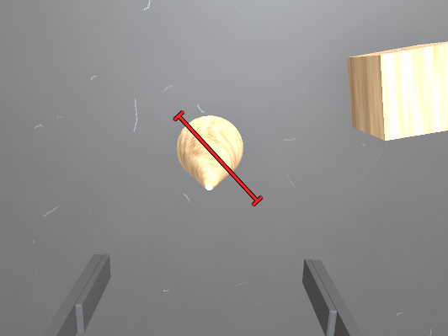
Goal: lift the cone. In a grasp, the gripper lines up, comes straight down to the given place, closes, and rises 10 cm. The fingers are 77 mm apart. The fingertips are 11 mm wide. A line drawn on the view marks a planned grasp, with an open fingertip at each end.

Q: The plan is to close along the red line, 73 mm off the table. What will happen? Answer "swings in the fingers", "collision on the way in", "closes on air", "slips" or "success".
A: slips
